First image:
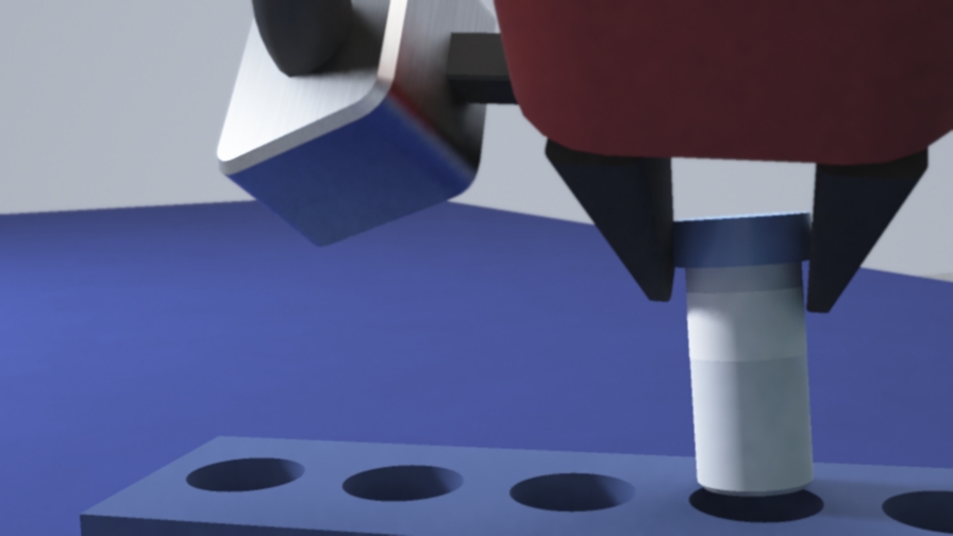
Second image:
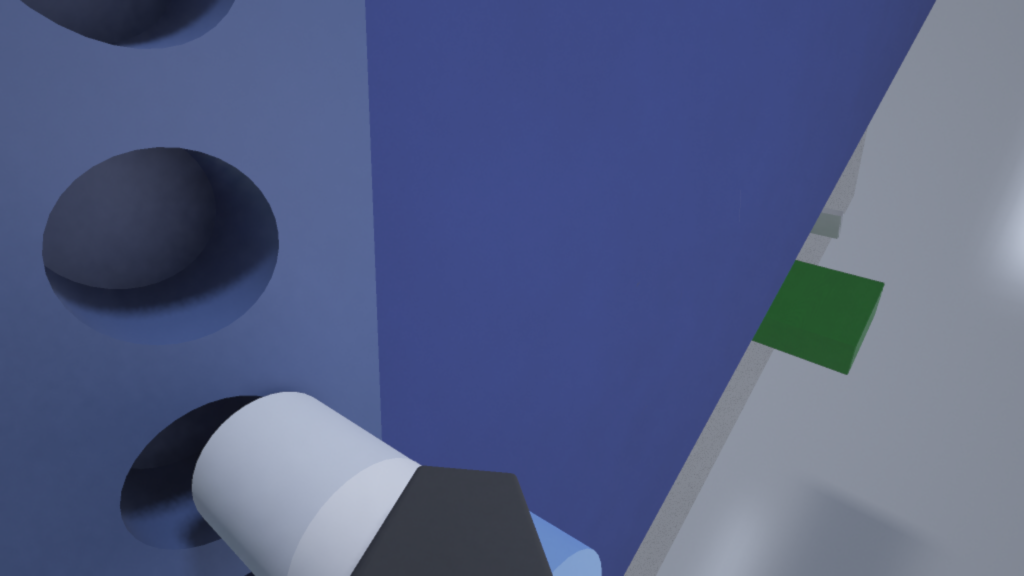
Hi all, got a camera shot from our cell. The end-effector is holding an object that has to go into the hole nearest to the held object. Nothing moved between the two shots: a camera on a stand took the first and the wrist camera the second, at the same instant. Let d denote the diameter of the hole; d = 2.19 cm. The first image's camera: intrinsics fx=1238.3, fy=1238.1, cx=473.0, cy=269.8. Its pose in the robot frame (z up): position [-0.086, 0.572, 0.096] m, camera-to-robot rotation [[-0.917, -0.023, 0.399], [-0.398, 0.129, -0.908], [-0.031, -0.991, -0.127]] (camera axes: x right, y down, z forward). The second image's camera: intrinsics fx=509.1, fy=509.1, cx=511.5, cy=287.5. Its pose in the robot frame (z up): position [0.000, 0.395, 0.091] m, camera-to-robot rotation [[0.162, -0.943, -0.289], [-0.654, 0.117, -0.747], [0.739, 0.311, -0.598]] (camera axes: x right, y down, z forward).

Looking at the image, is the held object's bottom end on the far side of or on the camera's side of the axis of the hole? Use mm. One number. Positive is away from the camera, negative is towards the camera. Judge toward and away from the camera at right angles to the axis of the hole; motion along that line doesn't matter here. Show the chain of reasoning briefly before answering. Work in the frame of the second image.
The second image: tip at (265, 456), hole at (221, 471)
The first image: tip at (755, 484), hole at (755, 501)
Let g be the gap along the axis, d the offset away from the second image's camera, and s the offset to the right in the second image
s ≈ 5.0 mm
In the second image it looks 1.7 mm out along the axis: 0.66 g + 0.75 d - 0.04 s = 1.7
In the first image it looks 2.8 mm out along the axis: 0.95 g + 0.09 d + 0.29 s = 2.8
Solving: g = 1.3 mm, d = 1.4 mm
Final answer: +1.4

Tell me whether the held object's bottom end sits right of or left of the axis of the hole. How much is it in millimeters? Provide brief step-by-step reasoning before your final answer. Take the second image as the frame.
Tip at (265, 456), hole at (221, 471)
Gap along the axis ≈ 1.3 mm
Pushed straight in, it lands at (261, 451)
Its miss has a component of 43.5 px right
Scale that way ≈ 8.72 px/mm
Offset = 43.5 / 8.72 = 5.0 mm
Final answer: 5.0 mm right

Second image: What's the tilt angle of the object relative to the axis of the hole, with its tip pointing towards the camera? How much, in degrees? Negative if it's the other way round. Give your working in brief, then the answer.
Tip at (265, 456)
20 mm back along its center line: (355, 530)
If it were straight, that would be at (344, 545)
The difference has a component of 3.1 px towards the camera
At about 5.24 px/mm, that's 3.1 / 5.24 = 0.6 mm
Its tail end leans asin(0.6 / 20) = 2° that way, so its tip points away from the camera
Final answer: -2

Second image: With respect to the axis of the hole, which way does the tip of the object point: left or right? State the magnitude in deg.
5° left

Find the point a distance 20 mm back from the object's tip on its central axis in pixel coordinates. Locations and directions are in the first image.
(748, 367)

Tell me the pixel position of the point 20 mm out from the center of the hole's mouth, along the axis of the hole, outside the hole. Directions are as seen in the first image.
(755, 382)

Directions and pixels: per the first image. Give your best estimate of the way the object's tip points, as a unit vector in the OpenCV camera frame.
[0.07, 1.00, 0.04]

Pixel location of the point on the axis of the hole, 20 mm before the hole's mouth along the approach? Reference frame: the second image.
(295, 568)

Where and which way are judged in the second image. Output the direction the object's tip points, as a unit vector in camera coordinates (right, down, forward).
[-0.79, -0.24, 0.57]

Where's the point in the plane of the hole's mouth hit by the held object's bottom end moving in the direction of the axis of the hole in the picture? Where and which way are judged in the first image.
(755, 491)
